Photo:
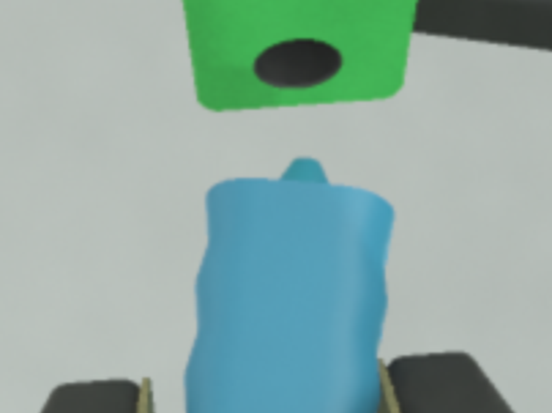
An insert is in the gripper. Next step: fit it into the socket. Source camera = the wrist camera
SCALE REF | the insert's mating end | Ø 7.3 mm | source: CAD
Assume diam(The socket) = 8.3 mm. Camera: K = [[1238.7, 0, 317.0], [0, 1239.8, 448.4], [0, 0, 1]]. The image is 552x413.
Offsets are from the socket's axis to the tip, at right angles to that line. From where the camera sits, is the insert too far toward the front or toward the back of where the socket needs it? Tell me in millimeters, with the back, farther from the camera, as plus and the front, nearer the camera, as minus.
+1.4 mm

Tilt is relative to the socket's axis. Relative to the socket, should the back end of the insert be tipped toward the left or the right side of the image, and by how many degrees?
Toward the right side, 10 degrees

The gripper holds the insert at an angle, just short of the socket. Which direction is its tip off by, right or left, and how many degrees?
Right, 10 degrees

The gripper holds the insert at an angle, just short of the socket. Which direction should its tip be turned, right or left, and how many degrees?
Left, 10 degrees
